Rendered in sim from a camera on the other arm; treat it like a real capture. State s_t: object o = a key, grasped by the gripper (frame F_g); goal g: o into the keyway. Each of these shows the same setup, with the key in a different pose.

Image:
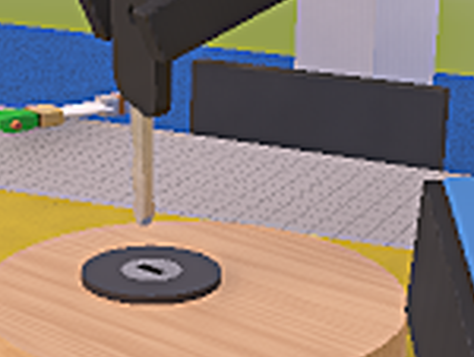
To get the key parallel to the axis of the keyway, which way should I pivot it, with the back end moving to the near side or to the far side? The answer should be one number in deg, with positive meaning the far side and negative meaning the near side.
6
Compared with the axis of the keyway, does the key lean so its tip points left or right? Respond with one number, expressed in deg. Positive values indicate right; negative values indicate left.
1
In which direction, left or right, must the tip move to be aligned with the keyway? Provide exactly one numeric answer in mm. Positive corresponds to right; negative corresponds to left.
2
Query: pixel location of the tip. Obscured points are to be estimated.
(143, 223)
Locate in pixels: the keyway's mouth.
(151, 269)
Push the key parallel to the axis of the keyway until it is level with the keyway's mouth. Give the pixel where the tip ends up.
(142, 268)

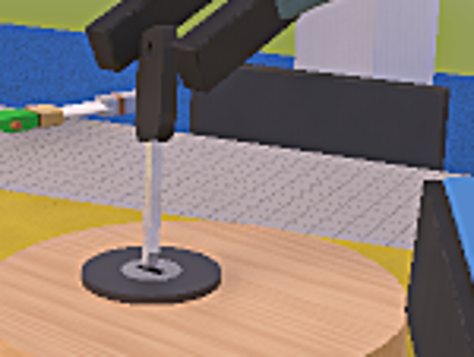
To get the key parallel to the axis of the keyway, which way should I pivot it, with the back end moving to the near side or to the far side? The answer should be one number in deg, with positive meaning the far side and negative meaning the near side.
-18
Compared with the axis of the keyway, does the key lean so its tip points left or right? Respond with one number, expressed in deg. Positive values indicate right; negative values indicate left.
-2
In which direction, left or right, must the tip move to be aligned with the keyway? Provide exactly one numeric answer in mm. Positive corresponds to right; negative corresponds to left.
0
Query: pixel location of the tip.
(149, 266)
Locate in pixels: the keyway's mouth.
(151, 269)
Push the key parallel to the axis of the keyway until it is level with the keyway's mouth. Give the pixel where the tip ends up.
(149, 274)

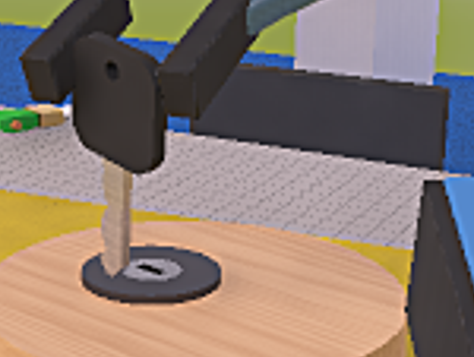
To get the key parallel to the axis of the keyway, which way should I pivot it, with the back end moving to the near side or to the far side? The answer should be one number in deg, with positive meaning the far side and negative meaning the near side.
11
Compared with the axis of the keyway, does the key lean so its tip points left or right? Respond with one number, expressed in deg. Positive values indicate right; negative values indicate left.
-1
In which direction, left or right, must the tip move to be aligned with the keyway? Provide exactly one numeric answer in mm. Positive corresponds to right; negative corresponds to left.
8
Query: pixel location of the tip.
(114, 273)
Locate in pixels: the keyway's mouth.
(151, 269)
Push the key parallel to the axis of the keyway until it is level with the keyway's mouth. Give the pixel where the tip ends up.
(114, 283)

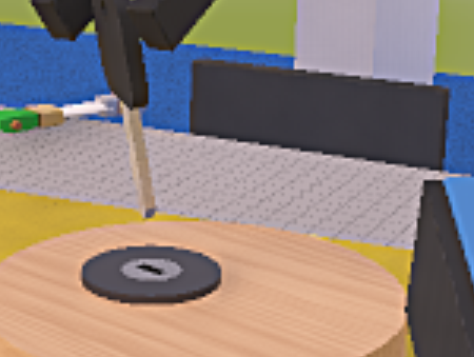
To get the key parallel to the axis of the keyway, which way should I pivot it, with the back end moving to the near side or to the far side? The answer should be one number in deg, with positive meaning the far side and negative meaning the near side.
5
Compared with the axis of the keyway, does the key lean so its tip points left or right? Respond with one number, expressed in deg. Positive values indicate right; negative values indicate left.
9
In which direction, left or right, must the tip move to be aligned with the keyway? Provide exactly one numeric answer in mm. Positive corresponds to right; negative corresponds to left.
1
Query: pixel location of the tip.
(148, 216)
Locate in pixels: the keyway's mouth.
(151, 269)
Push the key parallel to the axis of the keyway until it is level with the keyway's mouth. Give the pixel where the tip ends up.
(148, 267)
